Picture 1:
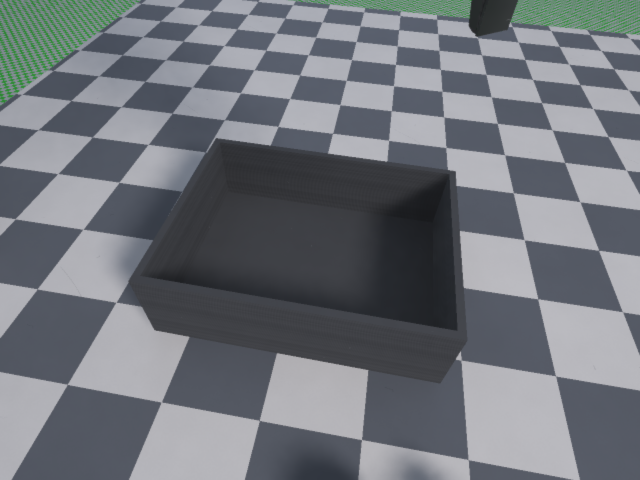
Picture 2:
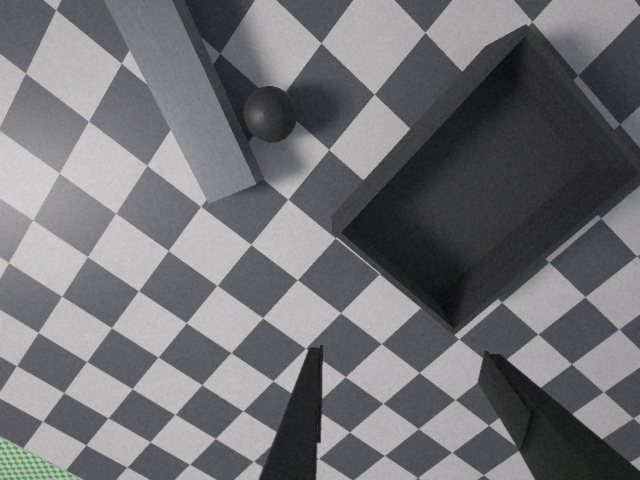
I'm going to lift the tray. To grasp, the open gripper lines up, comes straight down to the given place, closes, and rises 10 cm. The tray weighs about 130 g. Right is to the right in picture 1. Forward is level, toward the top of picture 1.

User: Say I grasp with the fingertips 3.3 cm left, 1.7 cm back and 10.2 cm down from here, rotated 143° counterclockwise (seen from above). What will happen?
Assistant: The fingers miss it, and close on air.
